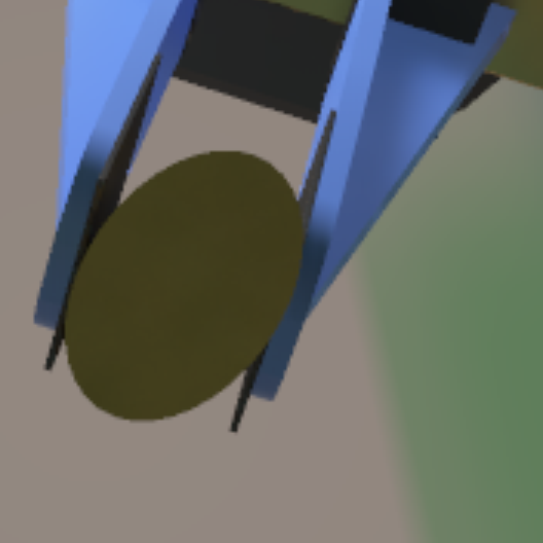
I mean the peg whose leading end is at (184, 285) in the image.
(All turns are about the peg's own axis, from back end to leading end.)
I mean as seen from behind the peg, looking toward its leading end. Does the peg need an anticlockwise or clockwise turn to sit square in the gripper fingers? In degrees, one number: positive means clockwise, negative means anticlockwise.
16.7

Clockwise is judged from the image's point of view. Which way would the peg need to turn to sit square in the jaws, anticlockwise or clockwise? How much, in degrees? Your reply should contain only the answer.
anticlockwise, 16.7°

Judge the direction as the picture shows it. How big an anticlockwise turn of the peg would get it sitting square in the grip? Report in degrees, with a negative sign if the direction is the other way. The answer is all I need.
16.7
